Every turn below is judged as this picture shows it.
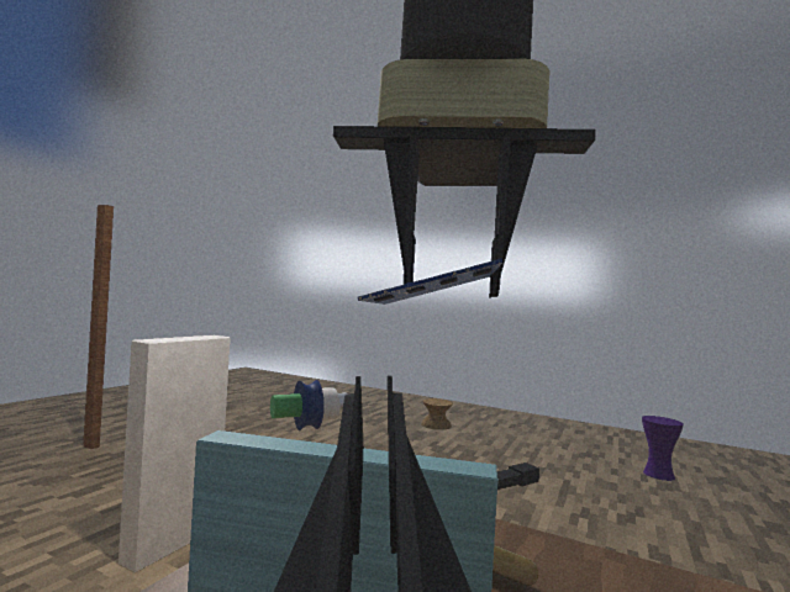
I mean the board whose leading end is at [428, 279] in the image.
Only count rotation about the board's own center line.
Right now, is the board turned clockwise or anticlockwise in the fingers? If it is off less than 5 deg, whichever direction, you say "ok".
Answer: anticlockwise
